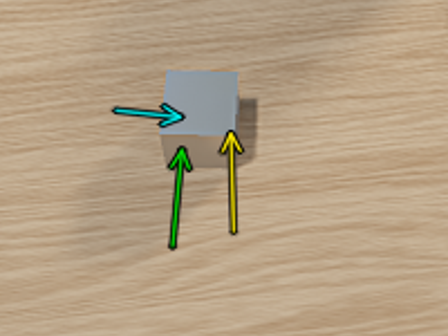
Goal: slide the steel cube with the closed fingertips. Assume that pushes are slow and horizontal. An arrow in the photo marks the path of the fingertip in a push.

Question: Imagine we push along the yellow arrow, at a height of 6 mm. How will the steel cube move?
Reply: It slides, and turns counterclockwise by about 30° (seen from above).
